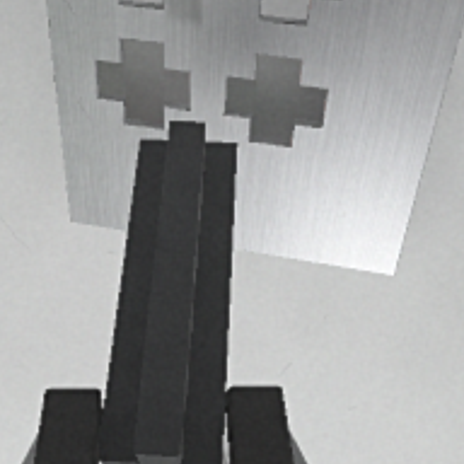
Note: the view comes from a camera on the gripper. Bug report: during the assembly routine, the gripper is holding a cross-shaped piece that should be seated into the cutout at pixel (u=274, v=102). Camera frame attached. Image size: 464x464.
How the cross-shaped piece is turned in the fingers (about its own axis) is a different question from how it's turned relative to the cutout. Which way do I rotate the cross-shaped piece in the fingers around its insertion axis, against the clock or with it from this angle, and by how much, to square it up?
With the clock, 3°
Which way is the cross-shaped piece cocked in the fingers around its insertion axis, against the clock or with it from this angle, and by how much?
Against the clock, 3°
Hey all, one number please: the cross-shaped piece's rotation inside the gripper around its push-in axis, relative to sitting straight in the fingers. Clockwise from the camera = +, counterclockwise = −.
-3°
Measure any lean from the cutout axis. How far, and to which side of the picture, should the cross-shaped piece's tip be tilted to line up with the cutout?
12° to the right
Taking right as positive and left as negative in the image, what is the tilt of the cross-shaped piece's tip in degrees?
-12°
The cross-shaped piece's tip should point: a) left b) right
b
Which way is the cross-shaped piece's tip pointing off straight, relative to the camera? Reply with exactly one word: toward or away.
toward
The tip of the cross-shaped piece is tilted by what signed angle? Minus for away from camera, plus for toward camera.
+18°
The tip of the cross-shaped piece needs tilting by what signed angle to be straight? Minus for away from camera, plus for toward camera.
-18°
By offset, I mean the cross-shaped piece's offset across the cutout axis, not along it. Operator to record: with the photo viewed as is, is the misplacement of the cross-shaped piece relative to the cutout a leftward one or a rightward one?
Leftward
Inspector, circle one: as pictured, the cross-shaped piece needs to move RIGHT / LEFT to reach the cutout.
Right
